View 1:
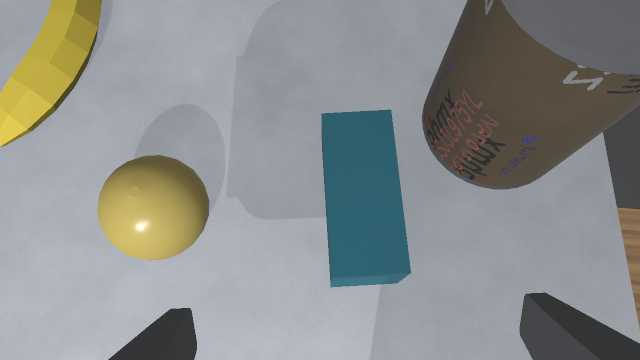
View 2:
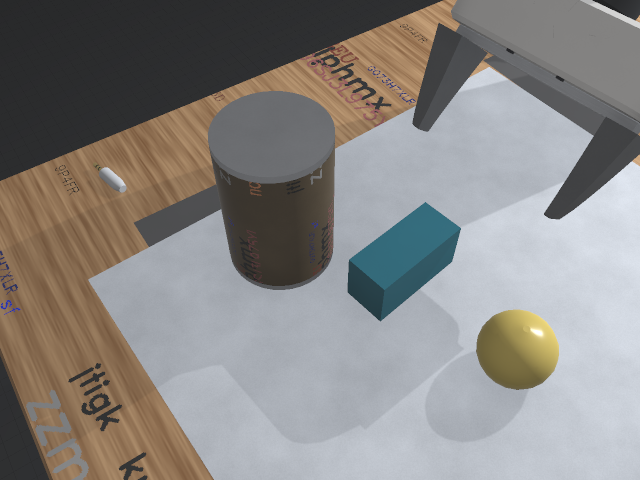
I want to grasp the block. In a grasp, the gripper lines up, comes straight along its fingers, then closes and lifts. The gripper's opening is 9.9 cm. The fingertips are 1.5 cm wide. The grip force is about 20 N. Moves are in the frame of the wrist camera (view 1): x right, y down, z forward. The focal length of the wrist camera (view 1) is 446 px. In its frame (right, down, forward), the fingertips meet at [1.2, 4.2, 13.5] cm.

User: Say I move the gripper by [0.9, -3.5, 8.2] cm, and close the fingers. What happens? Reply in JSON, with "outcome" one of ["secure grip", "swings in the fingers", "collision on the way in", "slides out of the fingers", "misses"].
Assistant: {"outcome": "secure grip"}

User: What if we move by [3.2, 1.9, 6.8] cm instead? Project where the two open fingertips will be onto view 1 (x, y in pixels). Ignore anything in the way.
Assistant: [307, 319] and [525, 310]
